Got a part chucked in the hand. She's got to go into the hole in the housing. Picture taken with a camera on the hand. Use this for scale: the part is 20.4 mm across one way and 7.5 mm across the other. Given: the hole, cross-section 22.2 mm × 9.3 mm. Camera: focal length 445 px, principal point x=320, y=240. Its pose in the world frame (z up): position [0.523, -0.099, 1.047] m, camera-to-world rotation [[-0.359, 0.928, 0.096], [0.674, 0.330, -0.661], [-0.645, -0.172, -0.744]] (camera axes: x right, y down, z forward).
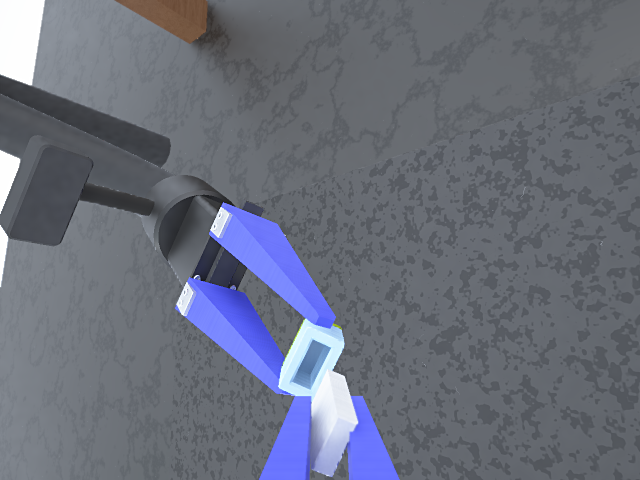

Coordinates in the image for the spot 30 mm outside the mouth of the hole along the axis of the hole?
x=312, y=396
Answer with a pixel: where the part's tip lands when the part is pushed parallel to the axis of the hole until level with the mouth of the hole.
x=323, y=372
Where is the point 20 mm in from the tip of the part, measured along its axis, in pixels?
x=329, y=419
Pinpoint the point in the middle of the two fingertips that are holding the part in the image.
x=328, y=406
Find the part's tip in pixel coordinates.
x=325, y=394
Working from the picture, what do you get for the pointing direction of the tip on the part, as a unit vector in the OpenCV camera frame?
[-0.07, -0.11, 0.99]
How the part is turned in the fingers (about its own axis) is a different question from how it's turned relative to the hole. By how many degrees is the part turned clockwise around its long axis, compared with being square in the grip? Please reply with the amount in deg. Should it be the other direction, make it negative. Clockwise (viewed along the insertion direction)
25
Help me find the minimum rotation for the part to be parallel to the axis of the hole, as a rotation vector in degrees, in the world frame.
[2, 1, -1]
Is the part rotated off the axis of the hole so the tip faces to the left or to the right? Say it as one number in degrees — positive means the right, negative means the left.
-2
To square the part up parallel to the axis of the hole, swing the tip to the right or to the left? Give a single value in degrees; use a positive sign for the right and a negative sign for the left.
2
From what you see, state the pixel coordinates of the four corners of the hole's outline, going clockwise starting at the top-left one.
x=312, y=340, x=331, y=348, x=310, y=391, x=291, y=382
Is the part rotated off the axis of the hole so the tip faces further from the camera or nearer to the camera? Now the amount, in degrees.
0 degrees
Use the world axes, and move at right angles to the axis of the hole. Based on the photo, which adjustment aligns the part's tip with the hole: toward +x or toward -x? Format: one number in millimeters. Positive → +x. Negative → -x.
-1.0
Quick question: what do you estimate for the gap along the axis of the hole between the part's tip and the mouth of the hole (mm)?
21.7
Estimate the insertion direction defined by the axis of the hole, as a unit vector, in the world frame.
[0.00, -0.71, -0.70]
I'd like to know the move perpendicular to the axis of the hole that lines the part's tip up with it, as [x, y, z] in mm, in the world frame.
[-1.0, -4.5, 4.5]
